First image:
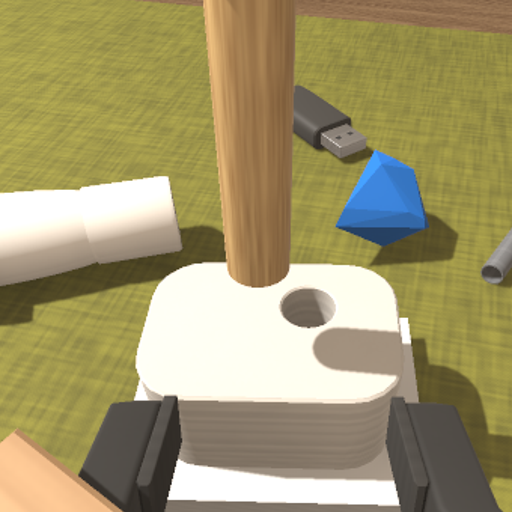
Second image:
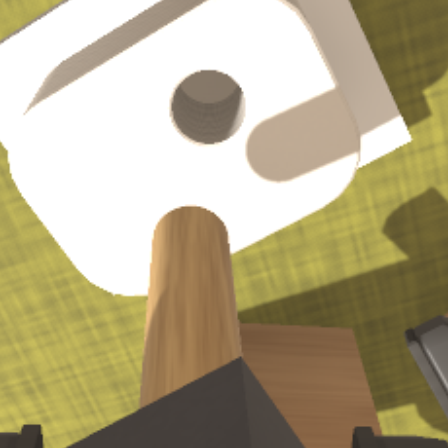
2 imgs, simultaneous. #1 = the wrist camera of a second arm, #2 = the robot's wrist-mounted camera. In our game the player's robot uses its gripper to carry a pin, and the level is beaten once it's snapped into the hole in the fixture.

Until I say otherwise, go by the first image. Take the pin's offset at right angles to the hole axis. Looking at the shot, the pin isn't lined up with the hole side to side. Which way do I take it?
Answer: Right
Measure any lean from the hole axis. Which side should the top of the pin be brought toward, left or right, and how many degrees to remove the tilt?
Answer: Left, 2°
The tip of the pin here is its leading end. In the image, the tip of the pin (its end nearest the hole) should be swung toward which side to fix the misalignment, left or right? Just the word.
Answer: right
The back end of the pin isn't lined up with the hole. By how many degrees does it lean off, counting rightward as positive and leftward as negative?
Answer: +2°
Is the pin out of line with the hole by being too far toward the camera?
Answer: Yes
